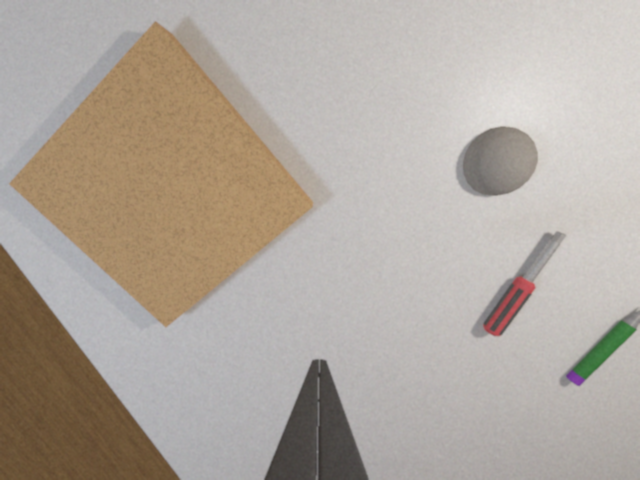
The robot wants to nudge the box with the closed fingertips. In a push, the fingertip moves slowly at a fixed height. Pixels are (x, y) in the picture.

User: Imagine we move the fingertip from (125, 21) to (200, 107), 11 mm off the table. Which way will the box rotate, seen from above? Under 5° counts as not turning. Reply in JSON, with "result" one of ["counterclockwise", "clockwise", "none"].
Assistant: {"result": "clockwise"}
